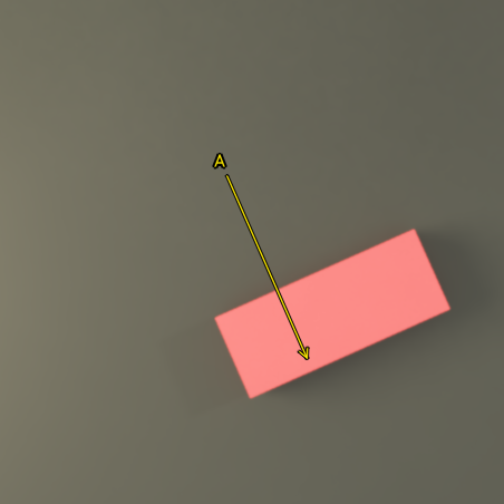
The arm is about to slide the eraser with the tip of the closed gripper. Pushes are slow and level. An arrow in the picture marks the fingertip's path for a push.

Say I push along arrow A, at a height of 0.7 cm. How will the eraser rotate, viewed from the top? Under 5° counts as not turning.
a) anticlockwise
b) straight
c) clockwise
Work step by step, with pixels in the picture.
The push goes from [226, 175] to [306, 357].
In the picture, it goes mostly down.
The center of mass is at [332, 312].
The push's line passes left of the center of mass.
Pushing down, left of the center of mass, turns it counterclockwise.
Answer: a
